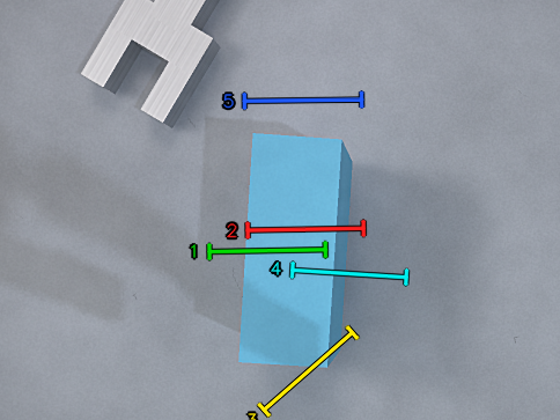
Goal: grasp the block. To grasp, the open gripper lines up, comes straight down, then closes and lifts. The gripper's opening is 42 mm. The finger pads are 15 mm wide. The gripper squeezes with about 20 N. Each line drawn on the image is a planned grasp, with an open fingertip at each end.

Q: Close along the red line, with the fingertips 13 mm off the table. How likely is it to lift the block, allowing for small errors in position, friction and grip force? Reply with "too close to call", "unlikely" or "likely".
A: likely
